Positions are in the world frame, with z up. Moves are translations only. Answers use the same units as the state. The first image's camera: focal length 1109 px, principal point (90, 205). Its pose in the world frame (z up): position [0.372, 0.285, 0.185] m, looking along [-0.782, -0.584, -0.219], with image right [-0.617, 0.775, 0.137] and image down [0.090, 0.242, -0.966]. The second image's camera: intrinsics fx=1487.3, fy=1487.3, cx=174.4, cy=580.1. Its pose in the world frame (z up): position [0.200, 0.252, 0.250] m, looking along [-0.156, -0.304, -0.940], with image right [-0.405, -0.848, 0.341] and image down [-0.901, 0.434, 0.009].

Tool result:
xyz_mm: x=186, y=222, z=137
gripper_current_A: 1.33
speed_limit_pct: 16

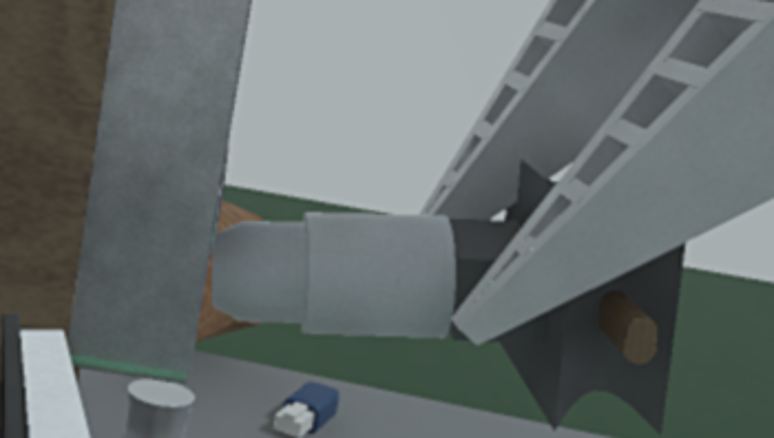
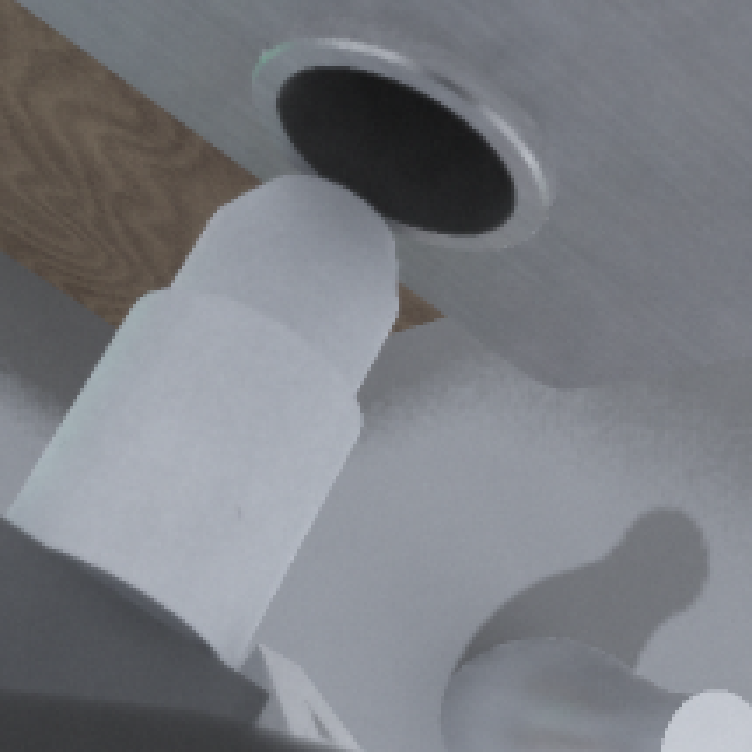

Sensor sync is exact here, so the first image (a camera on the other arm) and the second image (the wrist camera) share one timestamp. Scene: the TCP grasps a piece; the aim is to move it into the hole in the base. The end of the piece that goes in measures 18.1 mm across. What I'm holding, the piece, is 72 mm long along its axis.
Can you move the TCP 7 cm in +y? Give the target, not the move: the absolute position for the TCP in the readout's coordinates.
x=186, y=292, z=137
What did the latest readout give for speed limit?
16%
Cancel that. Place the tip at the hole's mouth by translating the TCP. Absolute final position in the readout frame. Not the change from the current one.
x=189, y=222, z=151
